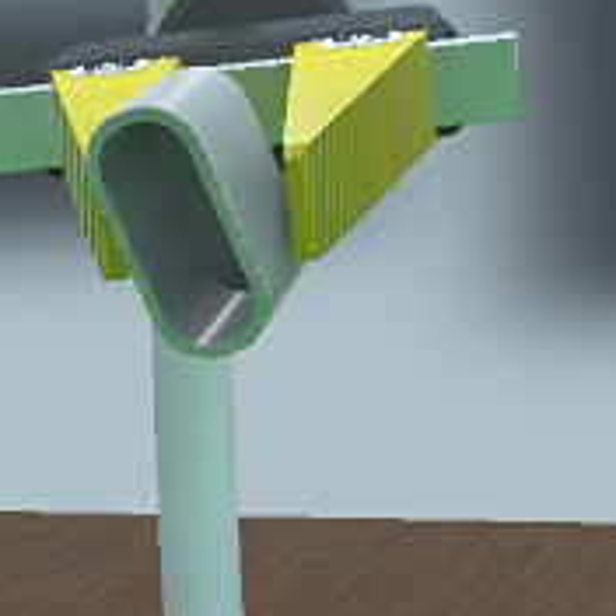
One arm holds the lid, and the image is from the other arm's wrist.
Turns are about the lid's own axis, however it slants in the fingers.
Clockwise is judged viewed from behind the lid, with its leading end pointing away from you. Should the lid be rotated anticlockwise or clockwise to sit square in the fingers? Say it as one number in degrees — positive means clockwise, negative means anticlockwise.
-17.5

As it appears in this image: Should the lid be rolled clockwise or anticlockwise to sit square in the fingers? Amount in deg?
17.5° clockwise
